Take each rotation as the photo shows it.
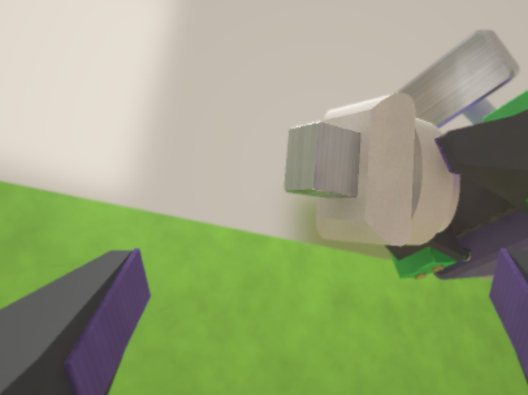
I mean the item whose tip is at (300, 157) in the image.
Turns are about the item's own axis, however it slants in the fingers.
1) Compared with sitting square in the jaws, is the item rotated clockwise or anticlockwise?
Clockwise
